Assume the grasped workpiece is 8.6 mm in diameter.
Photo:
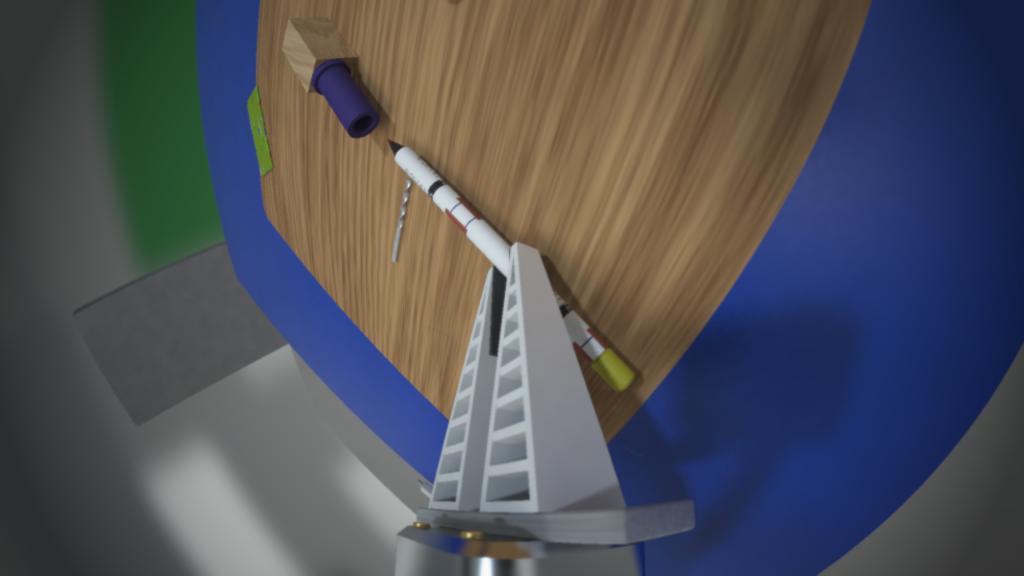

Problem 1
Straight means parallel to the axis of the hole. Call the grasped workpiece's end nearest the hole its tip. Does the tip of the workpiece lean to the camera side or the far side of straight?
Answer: It leans to the far side, by 9.8°.

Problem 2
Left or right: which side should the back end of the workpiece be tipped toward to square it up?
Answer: Left

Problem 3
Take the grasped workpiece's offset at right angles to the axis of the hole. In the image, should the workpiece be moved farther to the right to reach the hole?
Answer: No

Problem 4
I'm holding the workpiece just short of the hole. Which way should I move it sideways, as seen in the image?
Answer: Left.

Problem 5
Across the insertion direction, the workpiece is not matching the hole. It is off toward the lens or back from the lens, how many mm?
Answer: Back from the lens, 3 mm.

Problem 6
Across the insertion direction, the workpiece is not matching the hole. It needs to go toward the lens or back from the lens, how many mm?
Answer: Toward the lens, 3 mm.
